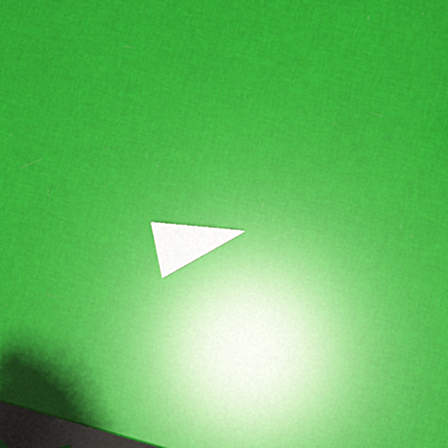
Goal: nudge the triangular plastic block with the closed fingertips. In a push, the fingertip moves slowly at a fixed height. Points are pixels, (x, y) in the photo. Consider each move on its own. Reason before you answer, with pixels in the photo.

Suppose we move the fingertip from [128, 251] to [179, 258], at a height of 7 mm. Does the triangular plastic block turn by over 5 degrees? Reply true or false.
Center of mass: [186, 244]
Looking along the push, its line passes 12 mm right of the center of mass.
Pushing on the right turns it counterclockwise.
Answer: true

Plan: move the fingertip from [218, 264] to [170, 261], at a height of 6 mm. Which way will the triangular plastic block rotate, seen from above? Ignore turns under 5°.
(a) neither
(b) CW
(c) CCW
Center of mass: [186, 244]
Looking along the push, its line passes 14 mm left of the center of mass.
Pushing on the left turns it clockwise.
Answer: b

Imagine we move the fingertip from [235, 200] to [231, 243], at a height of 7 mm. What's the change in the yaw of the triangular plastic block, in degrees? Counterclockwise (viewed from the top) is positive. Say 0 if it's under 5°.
Center of mass: [186, 244]
Looking along the push, its line passes 36 mm left of the center of mass.
Pushing on the left turns it clockwise.
Answer: -17

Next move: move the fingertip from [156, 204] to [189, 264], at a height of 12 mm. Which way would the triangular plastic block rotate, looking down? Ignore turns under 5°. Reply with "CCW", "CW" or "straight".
Center of mass: [186, 244]
Looking along the push, its line passes 6 mm right of the center of mass.
Pushing on the right turns it counterclockwise.
Answer: CCW

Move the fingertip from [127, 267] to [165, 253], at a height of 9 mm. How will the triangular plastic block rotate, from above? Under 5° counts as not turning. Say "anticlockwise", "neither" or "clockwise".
Center of mass: [186, 244]
The line of the push goes through the center of mass.
That leaves almost no lever to turn it.
Answer: neither
